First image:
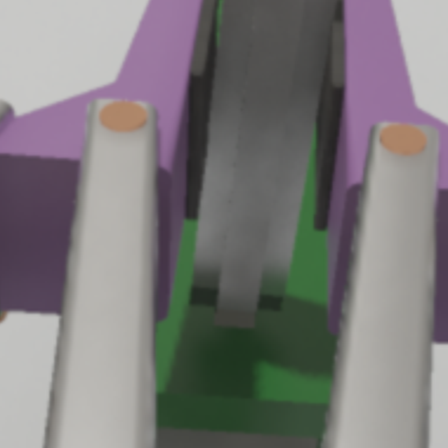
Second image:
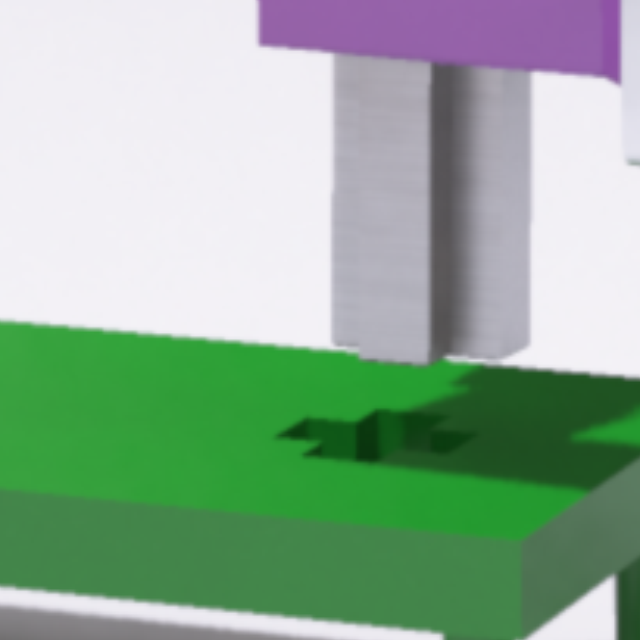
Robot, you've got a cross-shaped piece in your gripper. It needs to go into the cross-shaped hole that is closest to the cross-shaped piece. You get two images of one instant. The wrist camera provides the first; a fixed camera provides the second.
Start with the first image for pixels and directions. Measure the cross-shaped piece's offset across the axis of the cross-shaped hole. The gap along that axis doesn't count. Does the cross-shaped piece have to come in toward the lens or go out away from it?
out

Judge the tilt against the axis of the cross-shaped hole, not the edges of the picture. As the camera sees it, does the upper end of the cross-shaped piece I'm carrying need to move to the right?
No
